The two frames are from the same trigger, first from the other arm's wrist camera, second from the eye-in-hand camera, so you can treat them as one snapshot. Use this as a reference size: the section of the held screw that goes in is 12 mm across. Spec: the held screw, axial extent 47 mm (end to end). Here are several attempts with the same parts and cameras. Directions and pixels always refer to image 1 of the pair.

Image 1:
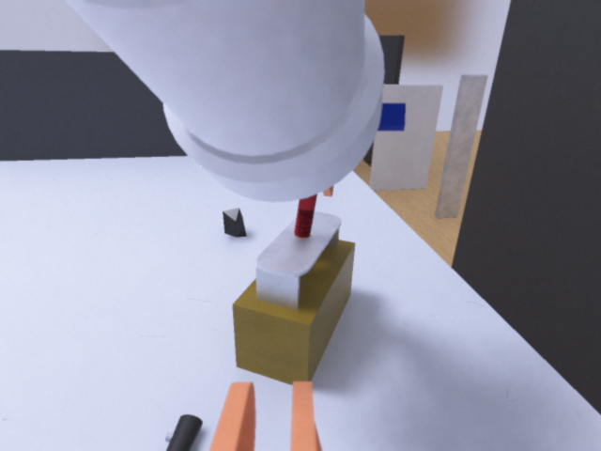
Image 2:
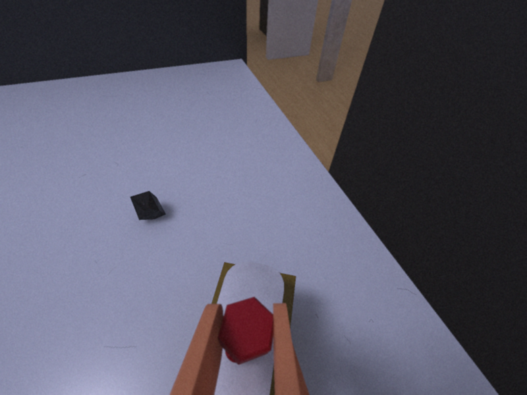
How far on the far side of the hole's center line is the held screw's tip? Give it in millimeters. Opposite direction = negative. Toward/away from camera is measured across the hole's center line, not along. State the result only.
-4
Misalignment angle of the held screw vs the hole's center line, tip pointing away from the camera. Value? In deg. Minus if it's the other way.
+2
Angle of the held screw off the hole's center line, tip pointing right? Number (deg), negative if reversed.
-7
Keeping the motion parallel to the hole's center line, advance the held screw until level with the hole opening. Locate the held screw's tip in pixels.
x=302, y=237
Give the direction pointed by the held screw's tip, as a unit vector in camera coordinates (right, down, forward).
[-0.14, 0.88, 0.46]

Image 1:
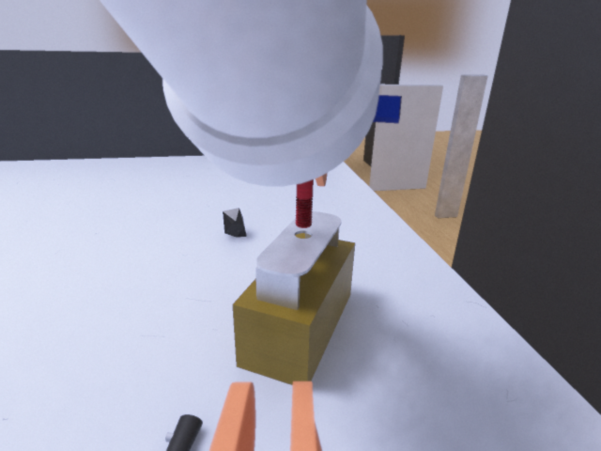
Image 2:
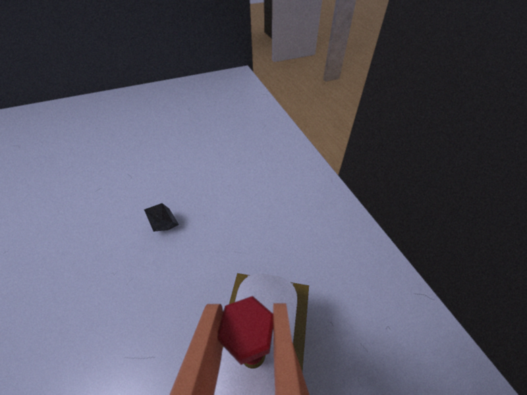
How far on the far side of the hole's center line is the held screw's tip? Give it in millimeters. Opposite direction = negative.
0
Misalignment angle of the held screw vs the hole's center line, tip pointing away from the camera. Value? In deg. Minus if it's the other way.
0
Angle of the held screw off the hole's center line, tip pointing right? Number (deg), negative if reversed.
0
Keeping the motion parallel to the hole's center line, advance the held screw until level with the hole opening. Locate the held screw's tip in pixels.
x=303, y=234
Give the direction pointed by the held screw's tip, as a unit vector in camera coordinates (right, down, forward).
[-0.02, 0.90, 0.43]

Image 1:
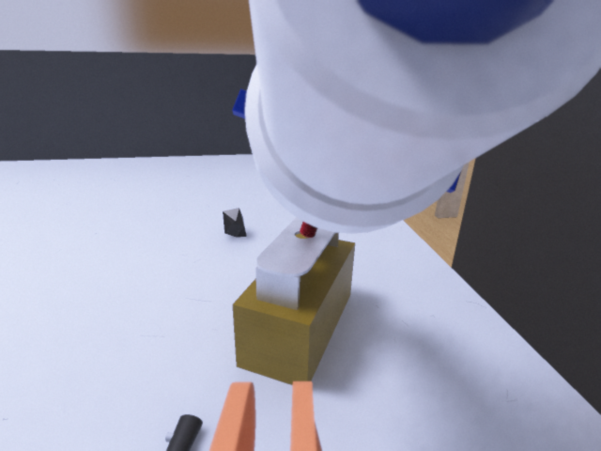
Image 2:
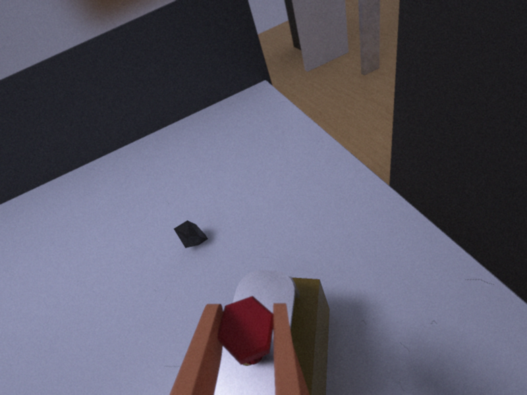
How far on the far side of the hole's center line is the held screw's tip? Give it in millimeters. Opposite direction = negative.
-1
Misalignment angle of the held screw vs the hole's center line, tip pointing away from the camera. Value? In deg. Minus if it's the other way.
+6
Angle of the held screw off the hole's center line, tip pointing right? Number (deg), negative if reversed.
-16
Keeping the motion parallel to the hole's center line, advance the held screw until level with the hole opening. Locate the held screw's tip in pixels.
x=307, y=235
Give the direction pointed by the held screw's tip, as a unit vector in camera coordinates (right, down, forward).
[-0.29, 0.81, 0.50]

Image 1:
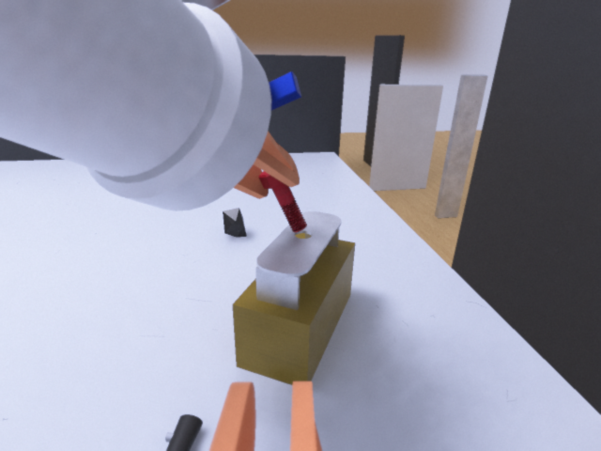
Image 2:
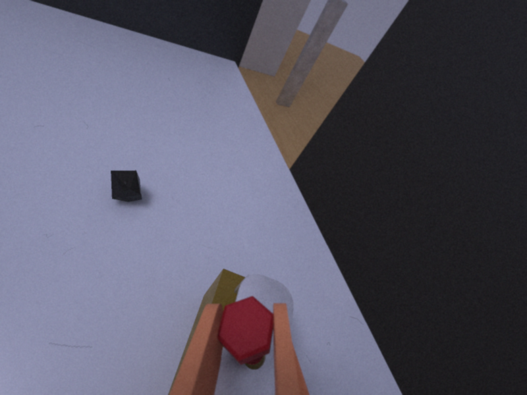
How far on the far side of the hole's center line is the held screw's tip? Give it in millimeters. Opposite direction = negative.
+1
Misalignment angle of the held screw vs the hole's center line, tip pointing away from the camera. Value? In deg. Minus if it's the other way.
-3
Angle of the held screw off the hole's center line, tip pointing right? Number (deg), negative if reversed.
+25
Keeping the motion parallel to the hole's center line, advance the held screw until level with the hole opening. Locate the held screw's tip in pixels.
x=299, y=233
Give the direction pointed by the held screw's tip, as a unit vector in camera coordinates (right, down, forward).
[0.40, 0.85, 0.35]

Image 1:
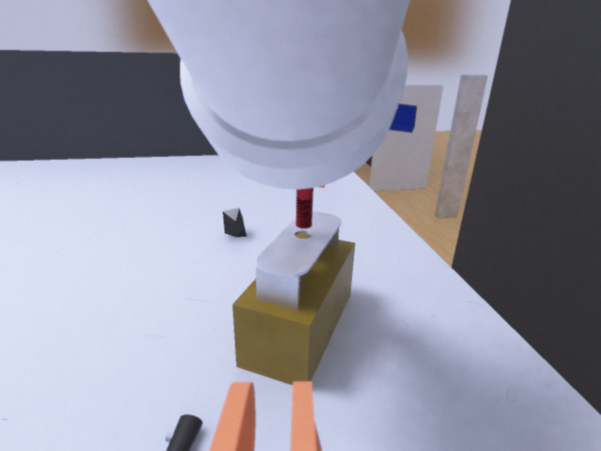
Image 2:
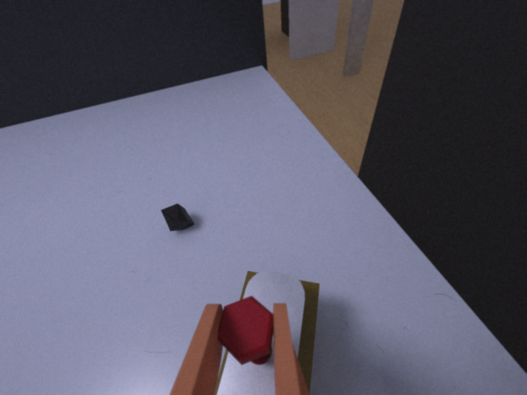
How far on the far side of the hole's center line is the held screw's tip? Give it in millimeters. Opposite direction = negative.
-2
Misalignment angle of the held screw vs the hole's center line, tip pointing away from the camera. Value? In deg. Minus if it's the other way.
0
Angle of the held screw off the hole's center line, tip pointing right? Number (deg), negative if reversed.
0
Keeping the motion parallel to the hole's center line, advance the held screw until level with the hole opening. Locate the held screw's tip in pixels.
x=303, y=235
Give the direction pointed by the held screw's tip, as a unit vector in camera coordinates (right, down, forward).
[-0.02, 0.90, 0.43]
